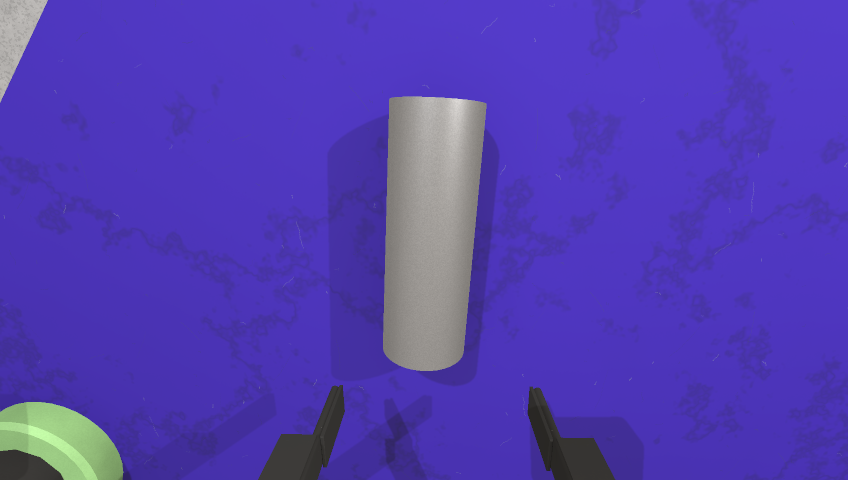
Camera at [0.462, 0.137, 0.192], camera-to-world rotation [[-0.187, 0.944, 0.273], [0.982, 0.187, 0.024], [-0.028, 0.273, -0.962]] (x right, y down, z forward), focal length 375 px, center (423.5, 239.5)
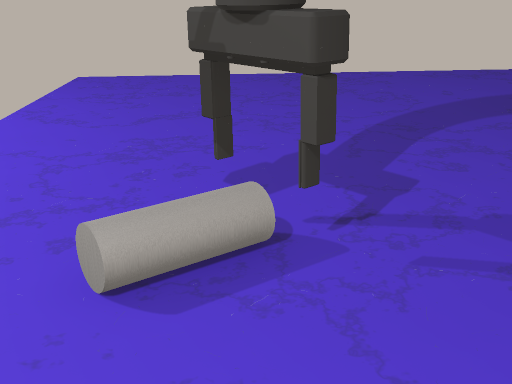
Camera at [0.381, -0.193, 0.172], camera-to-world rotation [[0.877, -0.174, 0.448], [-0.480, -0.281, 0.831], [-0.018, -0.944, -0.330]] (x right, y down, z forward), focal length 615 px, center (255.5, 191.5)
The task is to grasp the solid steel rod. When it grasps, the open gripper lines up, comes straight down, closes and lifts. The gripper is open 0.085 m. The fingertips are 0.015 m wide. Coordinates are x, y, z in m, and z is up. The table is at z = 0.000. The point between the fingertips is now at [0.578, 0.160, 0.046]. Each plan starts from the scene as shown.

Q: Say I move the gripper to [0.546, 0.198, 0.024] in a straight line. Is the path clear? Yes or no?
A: No

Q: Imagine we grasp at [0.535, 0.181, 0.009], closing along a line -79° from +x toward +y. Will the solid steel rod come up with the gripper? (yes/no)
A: no

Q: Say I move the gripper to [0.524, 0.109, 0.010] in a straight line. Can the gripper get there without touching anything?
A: No.
